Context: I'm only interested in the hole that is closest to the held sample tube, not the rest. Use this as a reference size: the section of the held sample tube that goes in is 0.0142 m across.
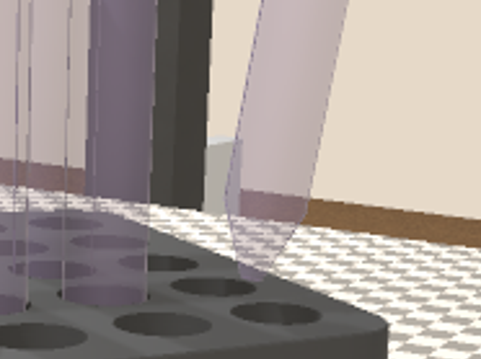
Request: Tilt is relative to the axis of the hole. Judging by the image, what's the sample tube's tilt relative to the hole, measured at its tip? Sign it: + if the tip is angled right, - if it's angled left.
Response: -7.6°

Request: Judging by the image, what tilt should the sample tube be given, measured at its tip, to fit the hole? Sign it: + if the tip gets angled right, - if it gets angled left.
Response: 7.6°

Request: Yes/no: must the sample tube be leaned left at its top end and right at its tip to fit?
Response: yes

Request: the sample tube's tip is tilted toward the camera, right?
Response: yes

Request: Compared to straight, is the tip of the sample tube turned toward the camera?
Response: Yes

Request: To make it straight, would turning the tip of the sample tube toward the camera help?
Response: No

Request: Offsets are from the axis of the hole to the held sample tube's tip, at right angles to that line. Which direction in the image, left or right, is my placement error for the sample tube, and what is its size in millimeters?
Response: Left, 4.7 mm

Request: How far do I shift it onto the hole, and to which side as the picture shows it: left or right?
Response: 4.7 mm to the right

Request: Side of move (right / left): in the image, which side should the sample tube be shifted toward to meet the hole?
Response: Right
